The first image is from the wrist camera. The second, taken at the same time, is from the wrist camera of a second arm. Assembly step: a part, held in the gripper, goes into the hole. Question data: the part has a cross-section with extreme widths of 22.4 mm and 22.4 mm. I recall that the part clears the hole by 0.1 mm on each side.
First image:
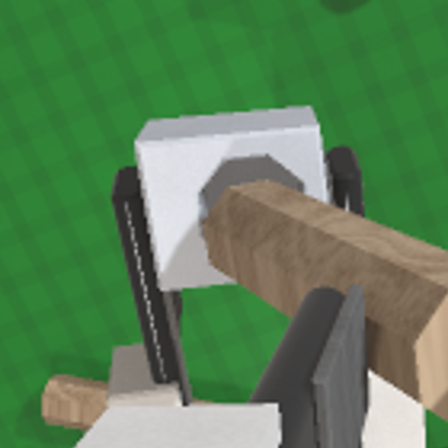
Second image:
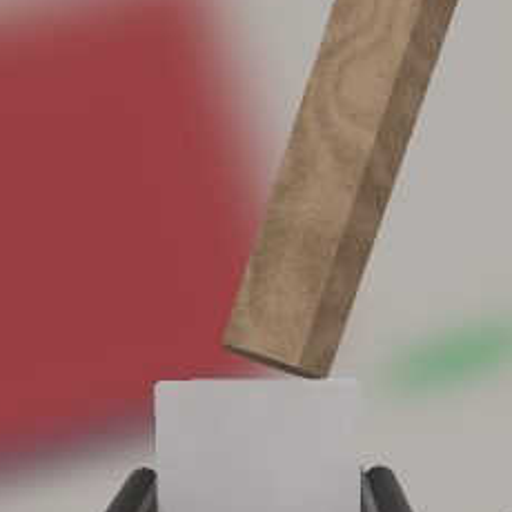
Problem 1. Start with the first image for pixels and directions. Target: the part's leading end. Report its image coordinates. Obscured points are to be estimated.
(255, 233)
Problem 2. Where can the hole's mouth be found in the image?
(252, 210)
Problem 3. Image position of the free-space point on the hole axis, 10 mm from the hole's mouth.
(253, 219)
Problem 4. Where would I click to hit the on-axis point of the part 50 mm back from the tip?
(350, 283)
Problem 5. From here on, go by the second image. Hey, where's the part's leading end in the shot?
(274, 364)
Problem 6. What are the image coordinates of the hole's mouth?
(274, 384)
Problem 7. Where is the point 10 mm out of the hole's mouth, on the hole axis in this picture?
(274, 337)
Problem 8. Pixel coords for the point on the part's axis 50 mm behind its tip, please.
(354, 126)
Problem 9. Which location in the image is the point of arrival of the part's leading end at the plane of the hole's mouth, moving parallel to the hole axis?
(274, 383)
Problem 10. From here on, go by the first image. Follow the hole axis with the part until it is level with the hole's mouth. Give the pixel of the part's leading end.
(255, 229)
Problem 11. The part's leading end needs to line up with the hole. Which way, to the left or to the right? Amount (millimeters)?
left, 0.3 mm
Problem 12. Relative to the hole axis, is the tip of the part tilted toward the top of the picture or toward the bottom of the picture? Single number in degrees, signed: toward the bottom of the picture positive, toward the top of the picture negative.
1
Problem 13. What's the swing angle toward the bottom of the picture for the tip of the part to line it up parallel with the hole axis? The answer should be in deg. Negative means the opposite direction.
-1
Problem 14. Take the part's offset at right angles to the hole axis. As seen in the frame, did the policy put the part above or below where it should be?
Below
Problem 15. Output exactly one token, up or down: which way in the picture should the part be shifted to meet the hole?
up
